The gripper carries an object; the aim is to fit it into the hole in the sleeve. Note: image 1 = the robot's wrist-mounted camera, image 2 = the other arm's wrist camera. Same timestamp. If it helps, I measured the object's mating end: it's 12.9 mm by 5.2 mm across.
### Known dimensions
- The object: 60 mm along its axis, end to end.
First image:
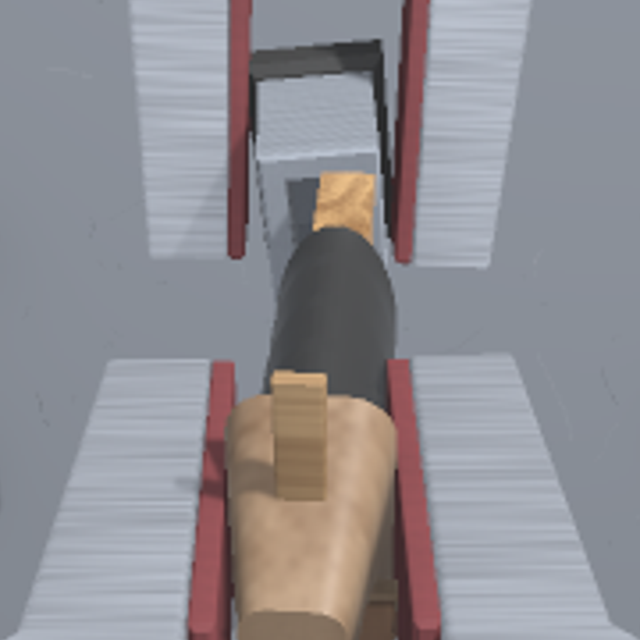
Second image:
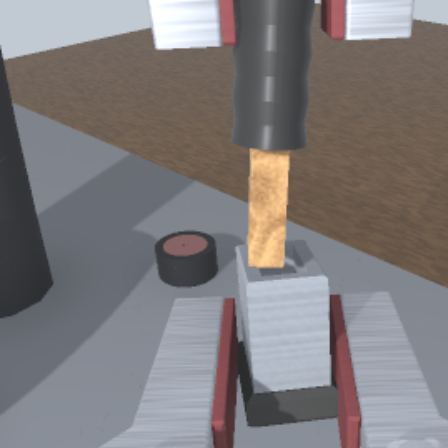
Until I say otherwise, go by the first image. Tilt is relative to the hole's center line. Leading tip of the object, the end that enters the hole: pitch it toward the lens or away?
Away

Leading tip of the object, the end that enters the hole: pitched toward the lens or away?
Toward the lens

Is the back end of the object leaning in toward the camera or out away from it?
away

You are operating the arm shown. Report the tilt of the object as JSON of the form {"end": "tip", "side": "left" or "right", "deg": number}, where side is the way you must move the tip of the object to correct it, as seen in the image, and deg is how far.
{"end": "tip", "side": "left", "deg": 6}

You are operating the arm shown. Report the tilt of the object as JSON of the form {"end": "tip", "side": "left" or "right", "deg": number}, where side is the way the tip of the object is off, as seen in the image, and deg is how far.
{"end": "tip", "side": "right", "deg": 6}

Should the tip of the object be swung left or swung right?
It should be swung left.

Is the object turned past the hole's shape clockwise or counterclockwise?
clockwise

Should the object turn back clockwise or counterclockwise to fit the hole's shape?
counterclockwise

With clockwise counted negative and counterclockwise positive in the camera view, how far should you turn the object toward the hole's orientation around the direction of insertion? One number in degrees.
+5°

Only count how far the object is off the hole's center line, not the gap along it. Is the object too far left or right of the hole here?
right

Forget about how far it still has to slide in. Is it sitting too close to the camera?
Yes

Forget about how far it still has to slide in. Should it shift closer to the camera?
No

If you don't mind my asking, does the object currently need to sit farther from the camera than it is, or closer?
farther
